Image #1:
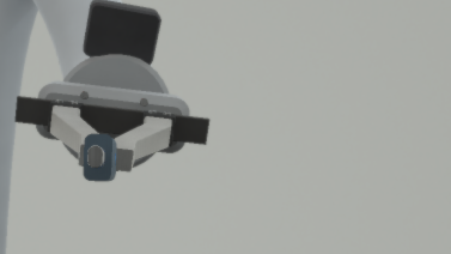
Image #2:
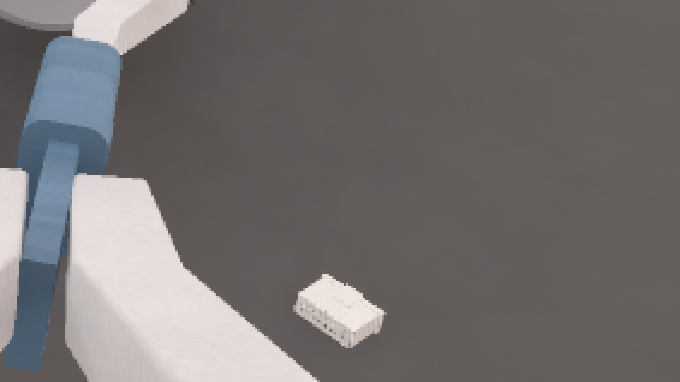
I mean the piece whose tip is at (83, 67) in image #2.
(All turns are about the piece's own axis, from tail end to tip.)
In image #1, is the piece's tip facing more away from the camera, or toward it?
Toward
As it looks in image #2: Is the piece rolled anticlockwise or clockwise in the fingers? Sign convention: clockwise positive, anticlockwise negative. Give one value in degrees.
4.7
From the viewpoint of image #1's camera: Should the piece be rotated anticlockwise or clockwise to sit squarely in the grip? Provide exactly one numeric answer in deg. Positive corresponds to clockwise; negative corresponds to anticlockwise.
4.7
